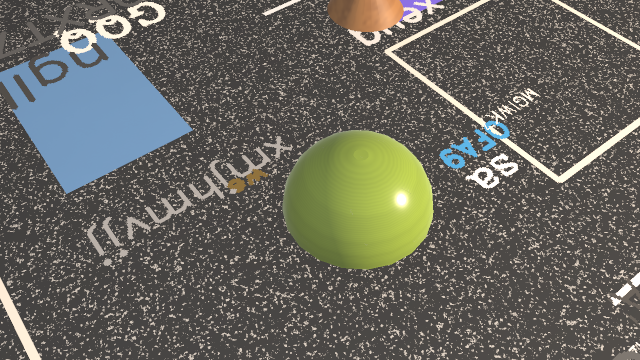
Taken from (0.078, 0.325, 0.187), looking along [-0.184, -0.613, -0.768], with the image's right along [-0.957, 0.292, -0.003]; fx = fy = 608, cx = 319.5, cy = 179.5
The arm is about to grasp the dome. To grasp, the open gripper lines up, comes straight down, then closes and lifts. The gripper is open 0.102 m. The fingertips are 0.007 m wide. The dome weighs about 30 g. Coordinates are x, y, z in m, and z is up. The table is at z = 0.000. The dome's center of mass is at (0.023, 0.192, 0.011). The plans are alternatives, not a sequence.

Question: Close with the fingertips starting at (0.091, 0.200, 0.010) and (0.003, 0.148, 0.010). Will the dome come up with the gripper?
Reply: No.

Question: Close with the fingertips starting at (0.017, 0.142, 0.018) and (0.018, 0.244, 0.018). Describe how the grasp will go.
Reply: It slips out of the fingers as they lift.

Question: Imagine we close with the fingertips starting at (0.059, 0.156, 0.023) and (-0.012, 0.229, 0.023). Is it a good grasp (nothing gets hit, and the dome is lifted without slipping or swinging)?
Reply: No.

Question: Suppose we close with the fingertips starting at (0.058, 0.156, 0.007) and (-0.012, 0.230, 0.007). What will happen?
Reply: It's held firmly, and lifts cleanly.
